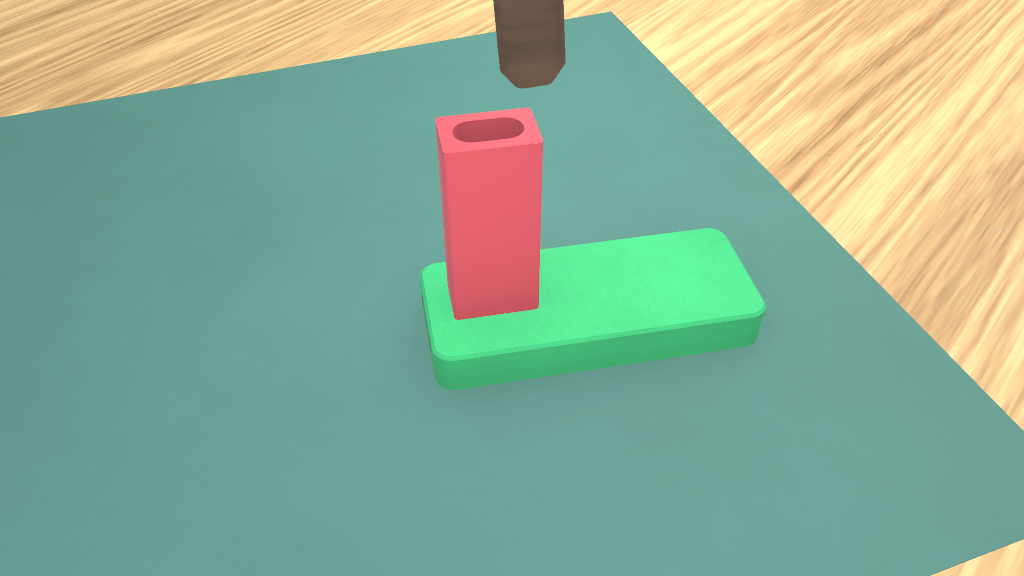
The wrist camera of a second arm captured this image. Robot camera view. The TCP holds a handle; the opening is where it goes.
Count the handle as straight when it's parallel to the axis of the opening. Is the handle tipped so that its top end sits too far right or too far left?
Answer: left
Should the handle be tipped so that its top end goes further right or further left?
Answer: right
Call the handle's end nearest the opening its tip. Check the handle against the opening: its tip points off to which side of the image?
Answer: Right
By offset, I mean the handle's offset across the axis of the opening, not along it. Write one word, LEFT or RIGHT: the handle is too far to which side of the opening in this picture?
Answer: RIGHT
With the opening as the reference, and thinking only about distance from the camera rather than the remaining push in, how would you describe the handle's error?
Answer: Further from the camera than the target
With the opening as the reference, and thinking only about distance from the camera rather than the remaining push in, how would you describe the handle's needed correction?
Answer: Closer to the camera
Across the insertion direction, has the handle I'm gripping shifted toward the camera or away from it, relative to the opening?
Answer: It has shifted away from the camera.
